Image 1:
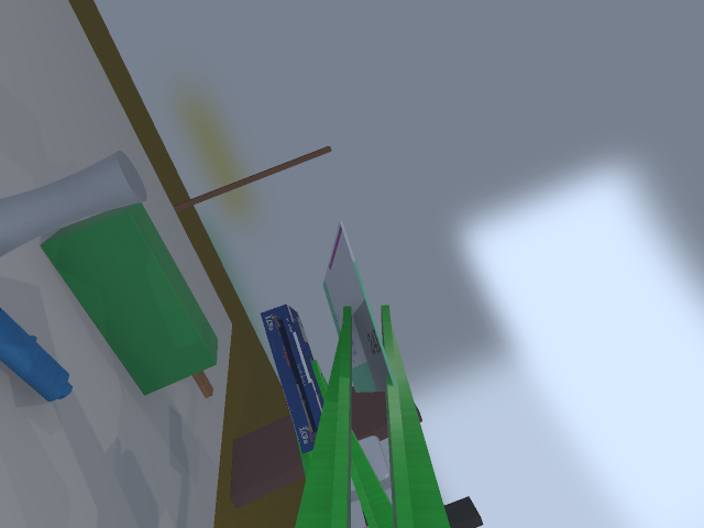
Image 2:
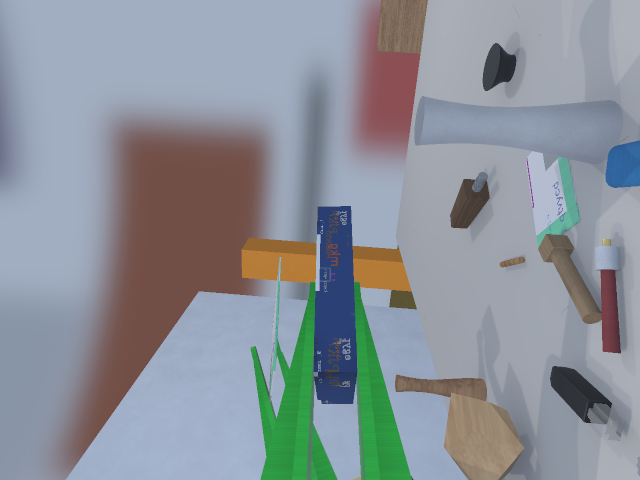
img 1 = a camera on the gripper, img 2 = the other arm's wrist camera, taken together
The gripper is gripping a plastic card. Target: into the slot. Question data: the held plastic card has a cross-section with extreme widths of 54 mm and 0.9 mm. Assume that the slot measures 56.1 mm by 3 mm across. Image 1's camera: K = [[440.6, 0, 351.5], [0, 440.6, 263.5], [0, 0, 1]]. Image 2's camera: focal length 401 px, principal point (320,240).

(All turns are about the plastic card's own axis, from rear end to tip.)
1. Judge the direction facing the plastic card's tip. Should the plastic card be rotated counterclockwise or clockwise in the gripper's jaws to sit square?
counterclockwise

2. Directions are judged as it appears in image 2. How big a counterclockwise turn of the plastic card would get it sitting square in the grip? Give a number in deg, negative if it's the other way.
17

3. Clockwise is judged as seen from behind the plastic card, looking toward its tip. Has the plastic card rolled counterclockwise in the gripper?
yes

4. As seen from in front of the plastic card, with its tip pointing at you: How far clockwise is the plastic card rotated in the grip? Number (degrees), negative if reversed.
17
